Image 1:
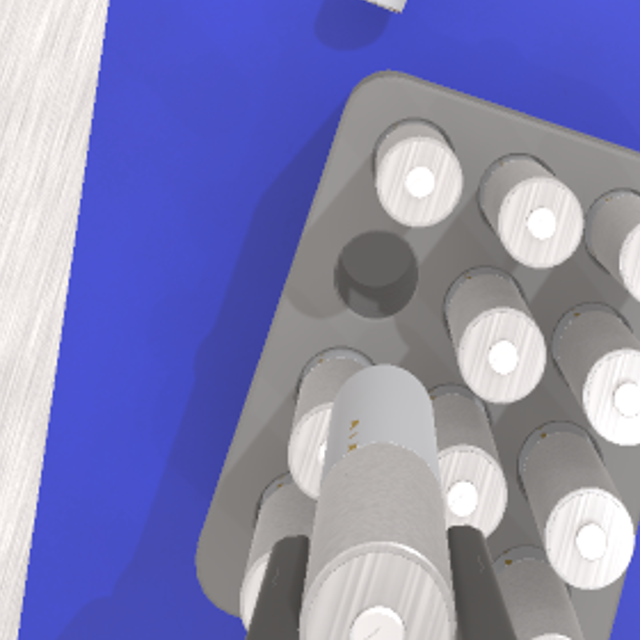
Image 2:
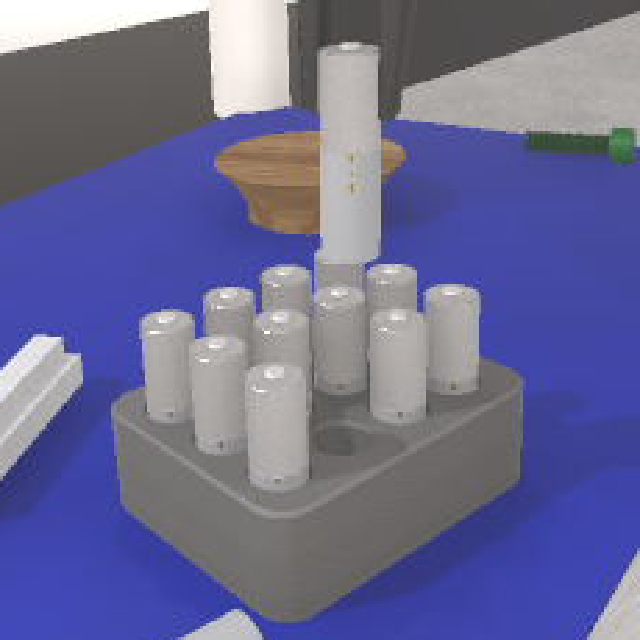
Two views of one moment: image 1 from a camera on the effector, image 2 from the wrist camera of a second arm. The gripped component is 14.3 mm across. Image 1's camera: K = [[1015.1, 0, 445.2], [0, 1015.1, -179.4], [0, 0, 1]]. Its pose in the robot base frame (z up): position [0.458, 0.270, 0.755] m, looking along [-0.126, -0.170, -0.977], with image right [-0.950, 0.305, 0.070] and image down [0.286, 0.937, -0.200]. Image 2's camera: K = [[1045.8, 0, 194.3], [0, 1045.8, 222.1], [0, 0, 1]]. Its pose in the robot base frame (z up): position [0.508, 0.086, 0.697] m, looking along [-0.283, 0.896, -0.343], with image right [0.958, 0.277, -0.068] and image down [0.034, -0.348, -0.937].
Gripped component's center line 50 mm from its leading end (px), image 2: (350, 49)
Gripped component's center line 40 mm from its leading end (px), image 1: (379, 573)
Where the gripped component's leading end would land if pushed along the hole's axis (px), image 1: (379, 323)

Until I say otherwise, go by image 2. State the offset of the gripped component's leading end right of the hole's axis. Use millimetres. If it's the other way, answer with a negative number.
3.2

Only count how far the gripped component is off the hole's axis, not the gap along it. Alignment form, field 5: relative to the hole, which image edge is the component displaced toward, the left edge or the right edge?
Right edge
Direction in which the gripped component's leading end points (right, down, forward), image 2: [0.05, 0.94, 0.35]

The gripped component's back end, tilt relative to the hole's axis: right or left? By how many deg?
Right, 0.9°
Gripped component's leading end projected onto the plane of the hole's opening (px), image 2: (353, 422)
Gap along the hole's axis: 46.9 mm

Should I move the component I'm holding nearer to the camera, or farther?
I should move it nearer.

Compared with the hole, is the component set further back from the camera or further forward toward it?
Further back
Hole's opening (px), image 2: (341, 438)
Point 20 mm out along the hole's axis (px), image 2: (339, 367)
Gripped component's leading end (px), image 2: (350, 253)
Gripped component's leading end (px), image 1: (382, 419)
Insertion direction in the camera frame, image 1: [-0.07, 0.20, 0.98]
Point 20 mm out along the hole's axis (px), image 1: (377, 304)
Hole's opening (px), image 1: (377, 275)
